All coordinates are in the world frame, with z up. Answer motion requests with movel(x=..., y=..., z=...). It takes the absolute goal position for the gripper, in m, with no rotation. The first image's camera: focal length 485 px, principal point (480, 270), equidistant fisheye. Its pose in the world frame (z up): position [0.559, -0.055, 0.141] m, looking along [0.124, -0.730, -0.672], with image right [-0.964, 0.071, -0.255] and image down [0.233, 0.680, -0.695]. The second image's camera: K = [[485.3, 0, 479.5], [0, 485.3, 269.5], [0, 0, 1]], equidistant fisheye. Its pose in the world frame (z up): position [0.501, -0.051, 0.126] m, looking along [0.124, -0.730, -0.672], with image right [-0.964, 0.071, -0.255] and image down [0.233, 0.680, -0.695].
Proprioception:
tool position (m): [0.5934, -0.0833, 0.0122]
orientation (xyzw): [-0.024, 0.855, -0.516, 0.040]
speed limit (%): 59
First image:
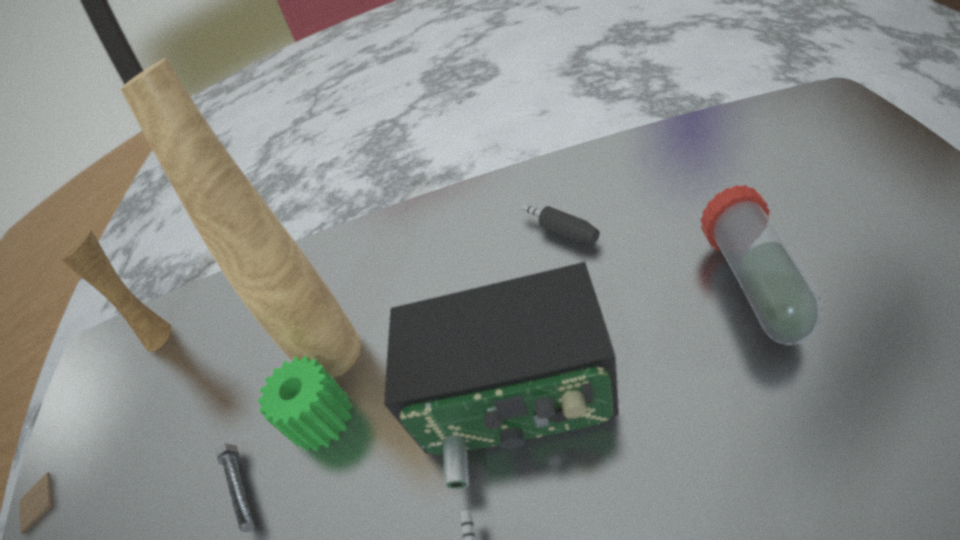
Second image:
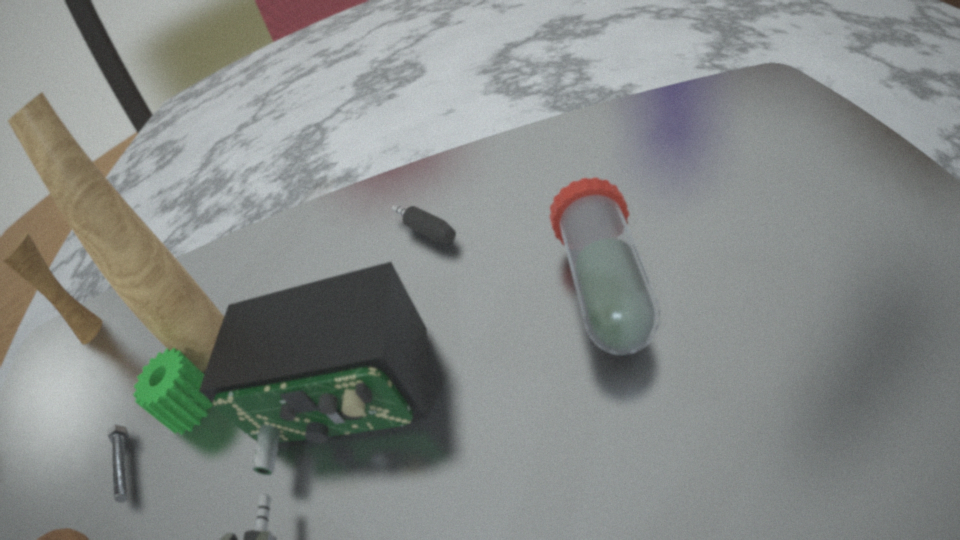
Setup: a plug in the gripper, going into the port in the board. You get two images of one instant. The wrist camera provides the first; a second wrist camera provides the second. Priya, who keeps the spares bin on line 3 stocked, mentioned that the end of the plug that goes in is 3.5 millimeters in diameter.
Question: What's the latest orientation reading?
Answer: [-0.024, 0.855, -0.516, 0.040]

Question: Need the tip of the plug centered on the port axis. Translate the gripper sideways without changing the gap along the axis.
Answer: movel(x=0.5953, y=-0.0833, z=0.0133)
